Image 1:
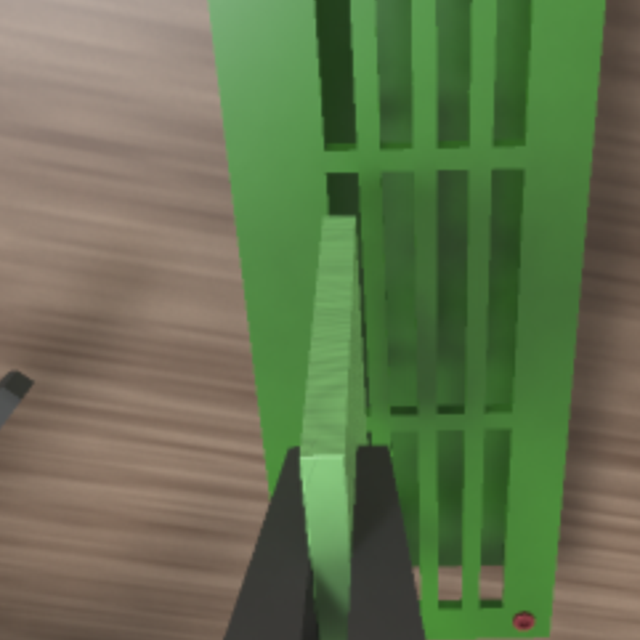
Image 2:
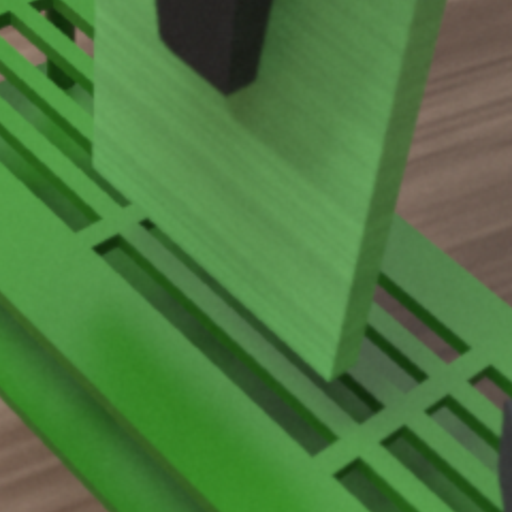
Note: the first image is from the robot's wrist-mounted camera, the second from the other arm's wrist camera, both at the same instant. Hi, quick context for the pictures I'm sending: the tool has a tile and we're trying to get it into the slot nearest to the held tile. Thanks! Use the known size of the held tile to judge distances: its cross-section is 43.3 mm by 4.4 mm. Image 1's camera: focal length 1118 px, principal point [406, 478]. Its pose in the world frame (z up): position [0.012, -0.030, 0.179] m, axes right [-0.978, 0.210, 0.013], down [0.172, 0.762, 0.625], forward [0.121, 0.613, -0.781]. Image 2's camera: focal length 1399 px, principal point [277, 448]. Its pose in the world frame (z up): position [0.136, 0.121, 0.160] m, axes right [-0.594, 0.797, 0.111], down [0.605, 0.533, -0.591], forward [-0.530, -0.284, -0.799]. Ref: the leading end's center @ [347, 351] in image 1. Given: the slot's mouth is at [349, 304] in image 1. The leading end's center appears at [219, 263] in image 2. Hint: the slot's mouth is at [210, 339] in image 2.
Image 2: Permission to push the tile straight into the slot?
Yes. It's lined up and straight, so guide it straight in.
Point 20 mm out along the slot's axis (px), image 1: [346, 374]
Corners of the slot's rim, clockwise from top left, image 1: [325, 173], [358, 172], [370, 416], [342, 417]
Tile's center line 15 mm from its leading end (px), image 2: [229, 169]
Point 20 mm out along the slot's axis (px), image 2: [223, 227]
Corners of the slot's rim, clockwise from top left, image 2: [90, 247], [118, 232], [340, 438], [312, 457]
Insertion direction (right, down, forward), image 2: [-0.11, 0.59, 0.80]
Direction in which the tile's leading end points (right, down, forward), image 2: [-0.11, 0.59, 0.80]
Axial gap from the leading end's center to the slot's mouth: 14.0 mm
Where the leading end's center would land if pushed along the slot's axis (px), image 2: [210, 338]
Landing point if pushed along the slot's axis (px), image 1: [350, 303]
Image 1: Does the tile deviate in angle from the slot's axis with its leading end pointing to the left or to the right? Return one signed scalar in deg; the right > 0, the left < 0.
0
